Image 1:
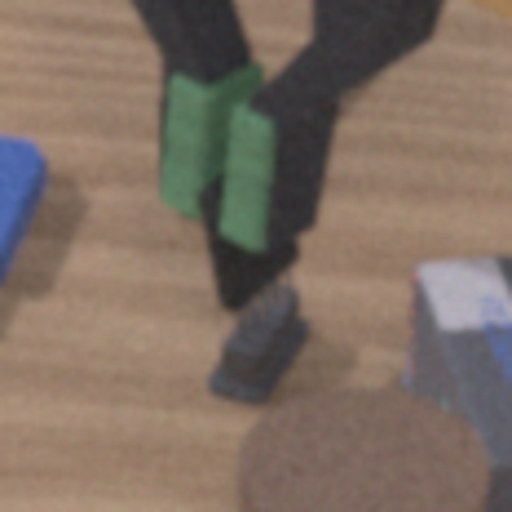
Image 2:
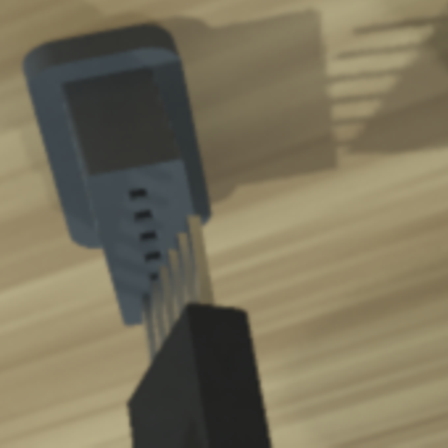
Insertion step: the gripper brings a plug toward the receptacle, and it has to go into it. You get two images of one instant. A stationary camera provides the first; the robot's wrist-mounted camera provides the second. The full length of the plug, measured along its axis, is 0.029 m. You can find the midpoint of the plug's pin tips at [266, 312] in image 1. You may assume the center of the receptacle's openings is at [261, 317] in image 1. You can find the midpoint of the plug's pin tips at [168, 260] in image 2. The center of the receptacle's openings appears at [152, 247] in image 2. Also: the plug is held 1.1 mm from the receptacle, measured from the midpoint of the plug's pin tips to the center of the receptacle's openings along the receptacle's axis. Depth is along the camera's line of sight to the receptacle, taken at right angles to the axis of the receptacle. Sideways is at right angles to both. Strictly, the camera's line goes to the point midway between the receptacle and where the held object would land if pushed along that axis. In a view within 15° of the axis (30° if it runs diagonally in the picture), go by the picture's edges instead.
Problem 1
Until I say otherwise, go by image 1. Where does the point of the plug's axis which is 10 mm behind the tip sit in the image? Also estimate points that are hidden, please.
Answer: [257, 263]

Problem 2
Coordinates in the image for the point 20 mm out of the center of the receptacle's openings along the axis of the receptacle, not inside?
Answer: [265, 214]

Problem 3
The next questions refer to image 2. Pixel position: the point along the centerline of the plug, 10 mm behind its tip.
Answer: [194, 429]

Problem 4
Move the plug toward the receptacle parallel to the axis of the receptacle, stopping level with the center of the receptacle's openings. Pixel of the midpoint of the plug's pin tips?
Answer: [163, 244]

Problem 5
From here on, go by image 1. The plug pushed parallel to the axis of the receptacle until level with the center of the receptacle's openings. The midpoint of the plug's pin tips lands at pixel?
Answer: [266, 318]

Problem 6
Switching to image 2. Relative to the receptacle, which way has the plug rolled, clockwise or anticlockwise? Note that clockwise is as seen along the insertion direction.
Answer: Clockwise

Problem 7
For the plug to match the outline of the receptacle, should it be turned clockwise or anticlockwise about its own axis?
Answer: Anticlockwise

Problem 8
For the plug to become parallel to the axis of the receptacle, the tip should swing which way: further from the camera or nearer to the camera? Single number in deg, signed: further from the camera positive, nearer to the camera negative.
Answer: 5

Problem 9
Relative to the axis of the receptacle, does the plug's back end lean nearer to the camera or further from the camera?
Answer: Further

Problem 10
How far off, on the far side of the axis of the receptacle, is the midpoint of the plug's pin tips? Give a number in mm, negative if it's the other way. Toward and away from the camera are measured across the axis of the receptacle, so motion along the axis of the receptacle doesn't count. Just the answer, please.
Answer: -0.1

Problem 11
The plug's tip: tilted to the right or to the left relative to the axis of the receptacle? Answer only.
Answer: Right

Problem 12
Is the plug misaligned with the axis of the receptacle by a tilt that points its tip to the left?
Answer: No

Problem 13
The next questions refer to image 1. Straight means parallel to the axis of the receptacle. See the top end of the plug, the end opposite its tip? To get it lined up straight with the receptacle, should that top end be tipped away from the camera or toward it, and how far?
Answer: Away from the camera, 2 degrees.

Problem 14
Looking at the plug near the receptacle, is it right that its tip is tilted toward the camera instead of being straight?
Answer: No

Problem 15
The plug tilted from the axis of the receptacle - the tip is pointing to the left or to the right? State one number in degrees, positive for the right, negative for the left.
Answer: 10

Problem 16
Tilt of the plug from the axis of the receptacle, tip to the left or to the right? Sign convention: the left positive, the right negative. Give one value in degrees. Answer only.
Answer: -10
